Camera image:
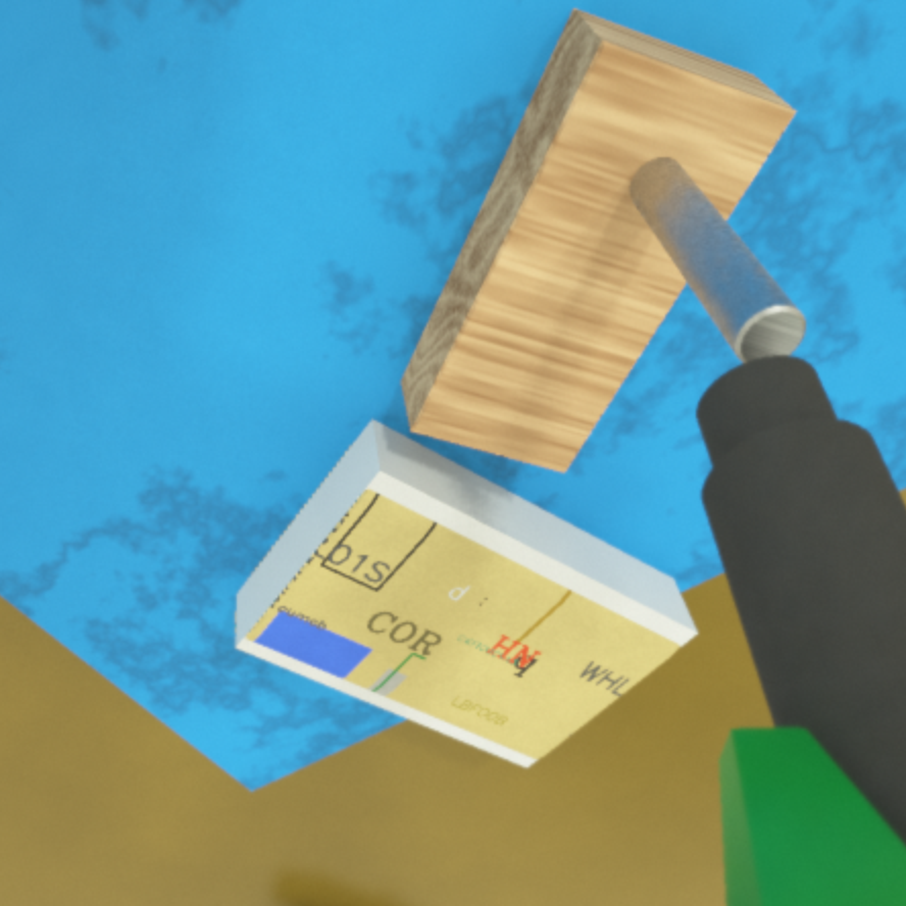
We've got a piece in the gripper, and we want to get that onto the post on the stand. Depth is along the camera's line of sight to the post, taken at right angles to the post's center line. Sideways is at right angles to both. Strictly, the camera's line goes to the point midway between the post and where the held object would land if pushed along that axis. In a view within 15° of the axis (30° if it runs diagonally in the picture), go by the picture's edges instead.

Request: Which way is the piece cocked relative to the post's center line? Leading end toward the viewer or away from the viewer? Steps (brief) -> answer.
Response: If it were straight, the piece would be seen about 40° from end-on
It's seen about 48° from end-on
Its tail end leans 48 - 40 = 8° away from the viewer, so its leading end points toward the viewer
=> Toward

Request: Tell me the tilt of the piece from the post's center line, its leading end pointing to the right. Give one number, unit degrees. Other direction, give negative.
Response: 8

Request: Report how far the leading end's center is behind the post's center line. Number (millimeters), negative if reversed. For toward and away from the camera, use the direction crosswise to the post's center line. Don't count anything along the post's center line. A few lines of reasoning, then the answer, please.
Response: Leading end at [755, 398], post at [771, 339]
Gap along the axis ≈ 5.8 mm
Pushed straight on, it lands at [739, 374]
Its miss has a component of 12.2 px away from the viewer
Scale that way ≈ 6.07 px/mm
Offset = 12.2 / 6.07 = 2.0 mm
=> 2.0

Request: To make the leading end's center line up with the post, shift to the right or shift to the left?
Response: Right

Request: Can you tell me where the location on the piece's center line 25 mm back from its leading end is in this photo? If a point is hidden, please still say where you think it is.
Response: [815, 550]

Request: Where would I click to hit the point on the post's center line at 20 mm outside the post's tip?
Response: [835, 425]

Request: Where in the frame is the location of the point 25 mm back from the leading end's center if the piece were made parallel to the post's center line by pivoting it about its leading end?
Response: [836, 519]

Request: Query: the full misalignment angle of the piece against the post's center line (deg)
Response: 11
